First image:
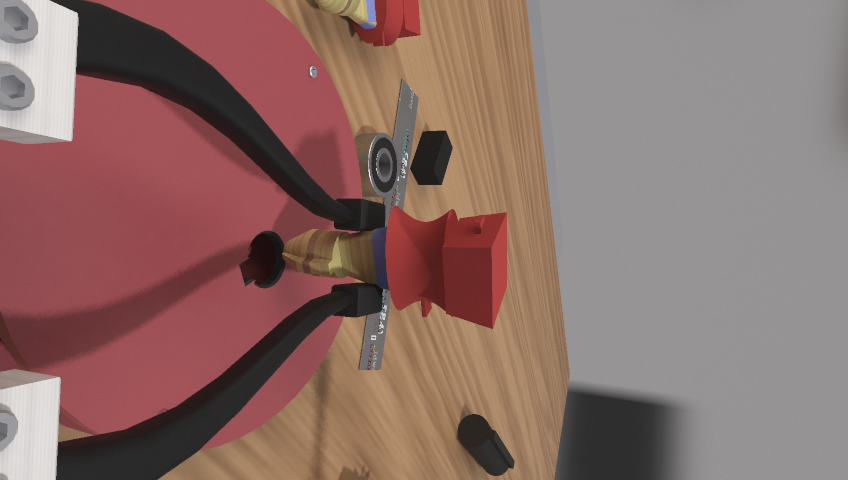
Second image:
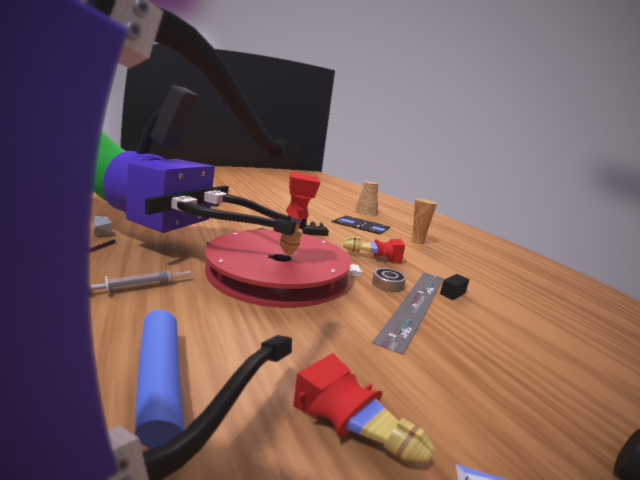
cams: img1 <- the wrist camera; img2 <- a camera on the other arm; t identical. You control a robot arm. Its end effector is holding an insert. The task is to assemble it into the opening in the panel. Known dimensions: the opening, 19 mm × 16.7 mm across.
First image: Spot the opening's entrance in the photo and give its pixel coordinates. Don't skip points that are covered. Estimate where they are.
(267, 259)
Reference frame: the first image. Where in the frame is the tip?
(289, 250)
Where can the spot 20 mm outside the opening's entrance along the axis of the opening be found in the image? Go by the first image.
(320, 263)
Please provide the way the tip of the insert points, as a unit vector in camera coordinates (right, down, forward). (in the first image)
[-0.95, -0.07, 0.30]
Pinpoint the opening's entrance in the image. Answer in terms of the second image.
(281, 257)
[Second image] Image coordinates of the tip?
(289, 253)
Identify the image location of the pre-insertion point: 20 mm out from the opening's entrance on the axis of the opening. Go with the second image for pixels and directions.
(283, 235)
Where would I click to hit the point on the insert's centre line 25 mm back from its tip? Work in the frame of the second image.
(294, 226)
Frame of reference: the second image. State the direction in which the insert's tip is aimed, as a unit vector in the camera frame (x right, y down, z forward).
[-0.21, 0.91, 0.35]
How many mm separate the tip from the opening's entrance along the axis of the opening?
4.1 mm
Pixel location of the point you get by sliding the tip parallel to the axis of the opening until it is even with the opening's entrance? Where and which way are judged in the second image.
(288, 258)
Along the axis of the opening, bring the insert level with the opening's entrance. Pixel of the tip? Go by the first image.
(279, 249)
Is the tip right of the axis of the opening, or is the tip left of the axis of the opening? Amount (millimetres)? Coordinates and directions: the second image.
6.2 mm right
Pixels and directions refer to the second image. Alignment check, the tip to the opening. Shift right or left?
Left
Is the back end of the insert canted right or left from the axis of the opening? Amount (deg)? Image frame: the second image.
5° right
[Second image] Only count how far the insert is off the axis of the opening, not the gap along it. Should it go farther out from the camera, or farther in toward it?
Farther in toward the camera, 0.8 mm.
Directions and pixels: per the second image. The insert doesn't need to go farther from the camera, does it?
No, it doesn't.
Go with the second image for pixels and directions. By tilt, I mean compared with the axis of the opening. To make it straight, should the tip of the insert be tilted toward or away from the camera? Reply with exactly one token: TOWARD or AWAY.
TOWARD
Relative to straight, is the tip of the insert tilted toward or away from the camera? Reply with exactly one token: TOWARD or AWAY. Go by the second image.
AWAY
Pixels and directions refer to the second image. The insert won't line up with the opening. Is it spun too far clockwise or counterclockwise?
It's spun 2° too far counterclockwise.
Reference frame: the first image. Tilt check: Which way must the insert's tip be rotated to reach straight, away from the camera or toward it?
The tip must be rotated 6° away from the camera.
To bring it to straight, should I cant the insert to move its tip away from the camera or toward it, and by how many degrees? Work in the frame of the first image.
Tip away from the camera, 6°
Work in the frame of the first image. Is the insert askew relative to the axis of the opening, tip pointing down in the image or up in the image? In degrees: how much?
1° up
